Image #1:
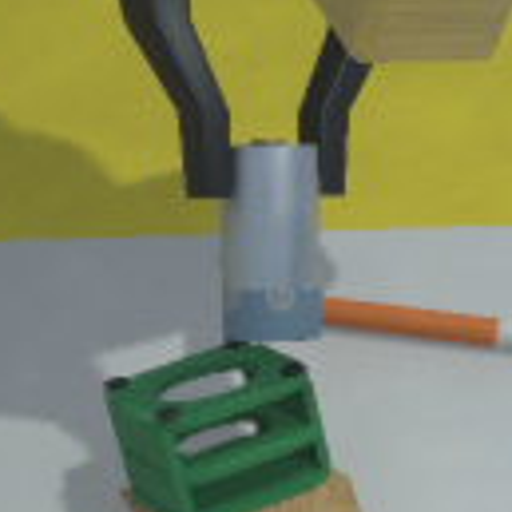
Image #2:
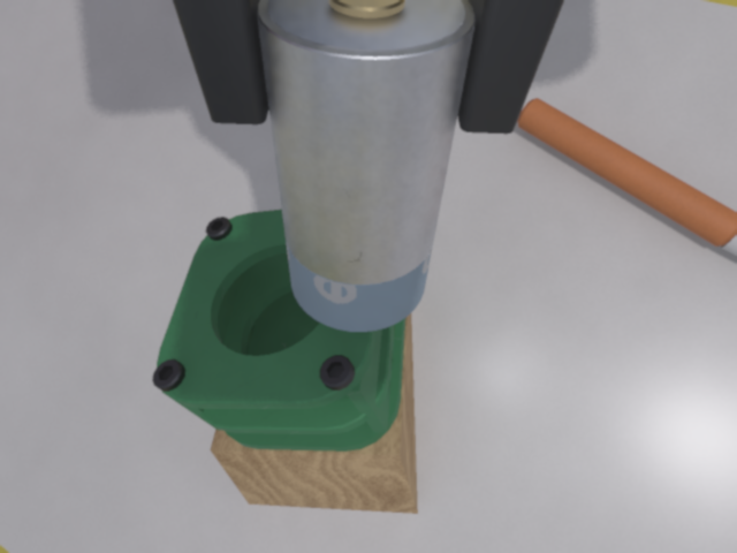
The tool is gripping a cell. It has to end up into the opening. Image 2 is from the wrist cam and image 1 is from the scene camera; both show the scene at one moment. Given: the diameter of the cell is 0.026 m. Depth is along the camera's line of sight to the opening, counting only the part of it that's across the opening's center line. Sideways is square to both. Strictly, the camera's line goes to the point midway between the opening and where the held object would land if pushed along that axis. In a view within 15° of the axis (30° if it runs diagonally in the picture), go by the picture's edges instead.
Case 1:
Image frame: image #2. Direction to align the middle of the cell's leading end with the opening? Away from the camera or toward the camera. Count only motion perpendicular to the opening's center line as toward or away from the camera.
Away
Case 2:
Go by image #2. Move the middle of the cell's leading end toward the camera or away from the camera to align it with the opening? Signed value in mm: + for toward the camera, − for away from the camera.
-12
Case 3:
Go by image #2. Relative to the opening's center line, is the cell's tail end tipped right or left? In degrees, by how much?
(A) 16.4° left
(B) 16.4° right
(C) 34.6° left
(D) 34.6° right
B
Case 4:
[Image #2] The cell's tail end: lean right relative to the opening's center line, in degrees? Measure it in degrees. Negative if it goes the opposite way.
16.4
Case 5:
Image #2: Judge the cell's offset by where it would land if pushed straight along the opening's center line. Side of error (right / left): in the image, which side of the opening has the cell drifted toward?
Right
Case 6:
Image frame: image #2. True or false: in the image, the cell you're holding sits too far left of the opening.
False
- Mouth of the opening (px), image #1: (206, 380)
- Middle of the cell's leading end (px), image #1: (272, 338)
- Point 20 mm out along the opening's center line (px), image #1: (187, 308)
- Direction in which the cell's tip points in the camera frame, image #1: [0.01, 0.98, 0.21]
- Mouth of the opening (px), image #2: (271, 296)
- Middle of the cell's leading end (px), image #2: (358, 277)
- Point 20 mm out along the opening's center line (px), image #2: (227, 236)
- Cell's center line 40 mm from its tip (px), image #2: (364, 83)
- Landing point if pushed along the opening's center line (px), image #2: (364, 291)
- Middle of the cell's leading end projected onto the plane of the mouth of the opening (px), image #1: (276, 355)
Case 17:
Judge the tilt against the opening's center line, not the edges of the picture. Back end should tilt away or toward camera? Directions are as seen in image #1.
toward
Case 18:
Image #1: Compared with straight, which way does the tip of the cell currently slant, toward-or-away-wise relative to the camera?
Toward the camera
